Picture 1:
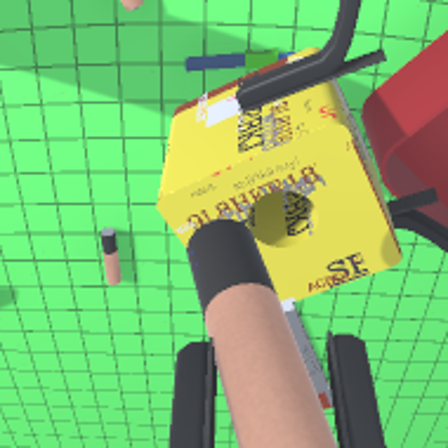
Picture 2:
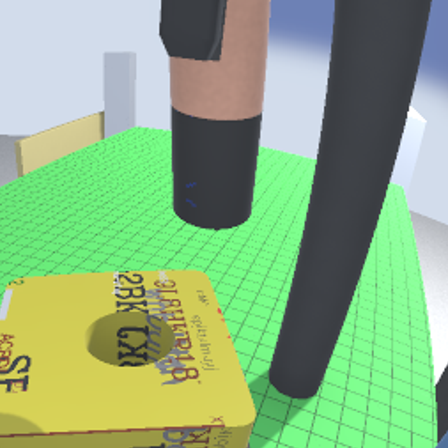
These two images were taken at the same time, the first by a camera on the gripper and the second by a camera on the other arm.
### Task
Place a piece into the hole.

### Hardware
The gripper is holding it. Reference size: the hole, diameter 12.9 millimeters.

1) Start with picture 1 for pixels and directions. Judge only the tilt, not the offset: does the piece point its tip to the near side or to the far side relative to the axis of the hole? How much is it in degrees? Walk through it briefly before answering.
If it were straight, the piece would be seen about 39° from end-on
It's seen about 38° from end-on
Its tail end leans 39 - 38 = 1° to the near side, so its tip points to the far side
So: Far side, 1 degree
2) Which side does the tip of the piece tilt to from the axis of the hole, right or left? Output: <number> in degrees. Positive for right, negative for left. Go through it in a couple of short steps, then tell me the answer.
Tip at (220, 245)
30 mm back along its center line: (270, 395)
If it were straight, that would be at (216, 404)
The difference has a component of 54.1 px right
At about 8.39 px/mm, that's 54.1 / 8.39 = 6.4 mm
Its tail end leans asin(6.4 / 30) = 12° that way, so its tip points left
So: -12
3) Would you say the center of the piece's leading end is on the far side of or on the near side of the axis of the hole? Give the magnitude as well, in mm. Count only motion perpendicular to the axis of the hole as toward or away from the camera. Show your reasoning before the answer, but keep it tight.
Picture 1: tip at (220, 245), hole at (282, 219)
Picture 2: tip at (211, 209), hole at (129, 336)
Let g be the gap along the axis, d the offset away from picture 1's camera, and s the offset to the right in picture 1
s ≈ -10.5 mm
In picture 1 it looks 3.0 mm out along the axis: 0.6 g + 0.8 d + 0.06 s = 3.0
In picture 2 it looks 11.2 mm across the axis (right is positive): -0.93 d - 0.37 s = 11.2
Solving: g = 16.5 mm, d = -7.9 mm
So: Near side, 7.9 mm
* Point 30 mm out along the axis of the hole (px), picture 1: (294, 342)
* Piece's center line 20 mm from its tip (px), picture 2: (217, 67)
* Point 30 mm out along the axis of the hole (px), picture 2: (126, 120)
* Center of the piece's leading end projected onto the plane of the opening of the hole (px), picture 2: (202, 309)
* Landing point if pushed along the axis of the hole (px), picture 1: (222, 186)
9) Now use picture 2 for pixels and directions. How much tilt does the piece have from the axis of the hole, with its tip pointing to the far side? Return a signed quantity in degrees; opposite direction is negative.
+12
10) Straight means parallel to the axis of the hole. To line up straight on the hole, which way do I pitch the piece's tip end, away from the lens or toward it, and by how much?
Toward the lens, 12°
